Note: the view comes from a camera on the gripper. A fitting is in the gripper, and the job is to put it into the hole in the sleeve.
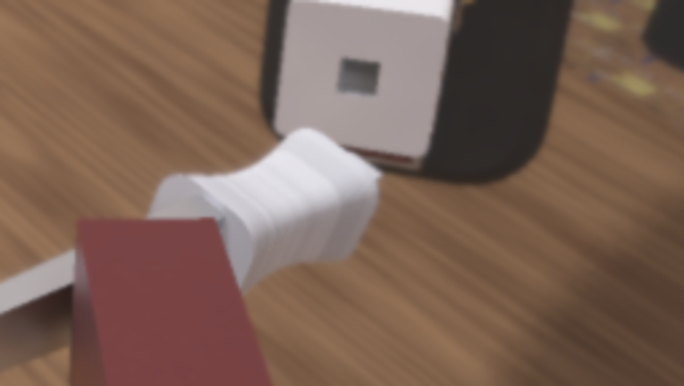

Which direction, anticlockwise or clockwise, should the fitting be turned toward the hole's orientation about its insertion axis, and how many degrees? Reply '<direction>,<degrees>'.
anticlockwise,16
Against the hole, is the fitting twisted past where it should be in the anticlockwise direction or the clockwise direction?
clockwise
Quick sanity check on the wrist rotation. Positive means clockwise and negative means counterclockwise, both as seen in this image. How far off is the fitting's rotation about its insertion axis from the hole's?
16°
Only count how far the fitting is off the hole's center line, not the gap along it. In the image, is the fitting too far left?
No
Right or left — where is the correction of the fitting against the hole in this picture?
Left
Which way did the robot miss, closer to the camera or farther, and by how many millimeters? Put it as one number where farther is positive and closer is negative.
-0.7 mm
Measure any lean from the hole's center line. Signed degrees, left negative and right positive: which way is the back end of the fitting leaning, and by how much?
-27°
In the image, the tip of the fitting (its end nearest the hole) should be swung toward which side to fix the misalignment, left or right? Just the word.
left
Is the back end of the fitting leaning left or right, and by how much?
Left, 27°
